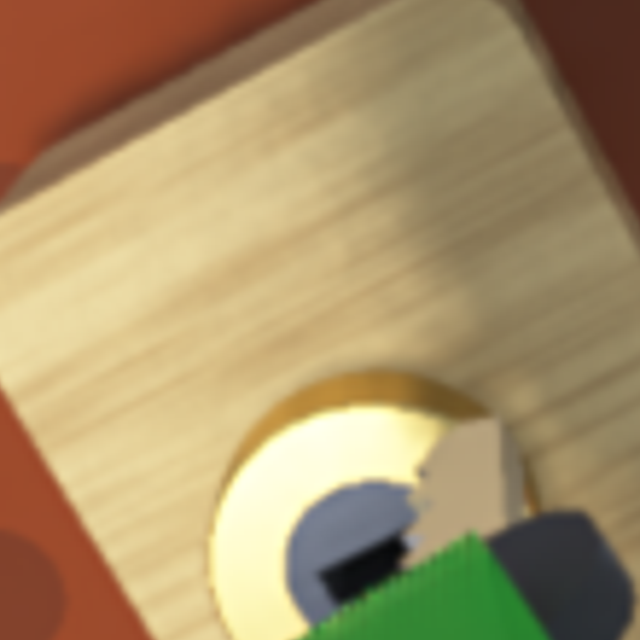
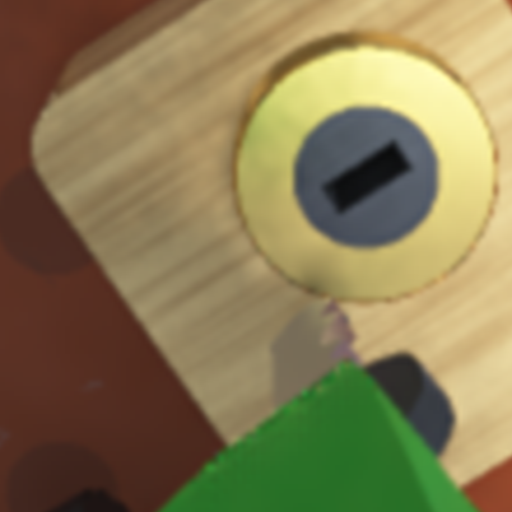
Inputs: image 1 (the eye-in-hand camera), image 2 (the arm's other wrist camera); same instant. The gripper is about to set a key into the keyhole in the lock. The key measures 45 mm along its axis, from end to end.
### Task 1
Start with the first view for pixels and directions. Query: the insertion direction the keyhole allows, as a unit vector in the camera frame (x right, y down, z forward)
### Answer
[0.06, -0.22, 0.97]
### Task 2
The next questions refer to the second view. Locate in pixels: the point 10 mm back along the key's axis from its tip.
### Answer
(317, 355)
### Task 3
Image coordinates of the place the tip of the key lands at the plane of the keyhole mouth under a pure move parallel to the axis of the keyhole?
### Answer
(310, 299)
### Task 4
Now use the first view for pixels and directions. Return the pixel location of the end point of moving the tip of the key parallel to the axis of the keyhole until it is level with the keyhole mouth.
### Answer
(460, 419)
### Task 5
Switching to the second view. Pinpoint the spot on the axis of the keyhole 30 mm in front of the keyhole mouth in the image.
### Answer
(391, 268)
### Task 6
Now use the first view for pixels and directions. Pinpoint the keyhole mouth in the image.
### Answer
(375, 566)
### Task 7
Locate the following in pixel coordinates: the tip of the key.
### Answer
(461, 448)
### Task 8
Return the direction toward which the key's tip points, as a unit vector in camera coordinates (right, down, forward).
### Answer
[0.06, -0.22, 0.97]
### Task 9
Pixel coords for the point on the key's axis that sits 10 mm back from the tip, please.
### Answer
(461, 497)
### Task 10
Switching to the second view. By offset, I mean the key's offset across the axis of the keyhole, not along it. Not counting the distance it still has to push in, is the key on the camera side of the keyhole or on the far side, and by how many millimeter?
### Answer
On the far side, 10.5 mm.
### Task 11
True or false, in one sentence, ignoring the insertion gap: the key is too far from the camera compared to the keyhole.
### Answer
True, it is too far from the camera.
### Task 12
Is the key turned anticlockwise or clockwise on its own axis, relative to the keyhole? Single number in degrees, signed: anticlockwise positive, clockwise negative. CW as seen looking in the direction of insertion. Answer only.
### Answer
+5
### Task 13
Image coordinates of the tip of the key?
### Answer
(313, 320)
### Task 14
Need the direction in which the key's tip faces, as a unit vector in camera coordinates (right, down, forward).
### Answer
[0.00, -0.17, 0.98]
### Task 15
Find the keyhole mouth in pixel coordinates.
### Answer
(366, 177)
